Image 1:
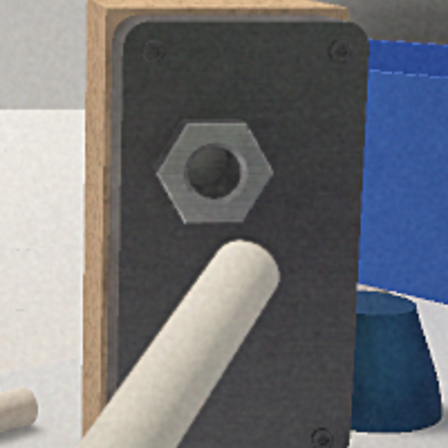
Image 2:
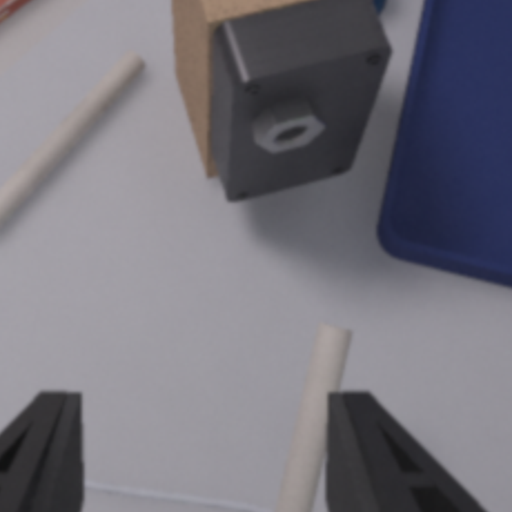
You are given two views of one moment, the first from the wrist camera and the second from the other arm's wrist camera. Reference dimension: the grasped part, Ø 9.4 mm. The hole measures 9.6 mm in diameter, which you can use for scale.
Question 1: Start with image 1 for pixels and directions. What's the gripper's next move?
Tilt the grasped part's back end 29° to the right and 17° toward the top of the picture, pivoting on its tip. Shift the grasped part 5 mm to the right and 4 mm toward the top of the picture. Then slide it straight in.
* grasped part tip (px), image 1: [246, 270]
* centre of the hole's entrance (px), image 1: [215, 174]
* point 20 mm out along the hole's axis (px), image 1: [237, 195]
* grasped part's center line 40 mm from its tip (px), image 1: [135, 435]
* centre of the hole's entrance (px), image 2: [292, 135]
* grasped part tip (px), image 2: [335, 326]
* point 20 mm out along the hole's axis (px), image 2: [314, 197]
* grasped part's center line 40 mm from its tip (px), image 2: [301, 477]
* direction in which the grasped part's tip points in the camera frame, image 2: [0.24, -0.96, 0.12]
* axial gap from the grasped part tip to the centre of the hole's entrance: 55 mm
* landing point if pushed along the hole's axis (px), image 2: [273, 146]
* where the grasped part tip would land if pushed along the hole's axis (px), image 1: [185, 195]
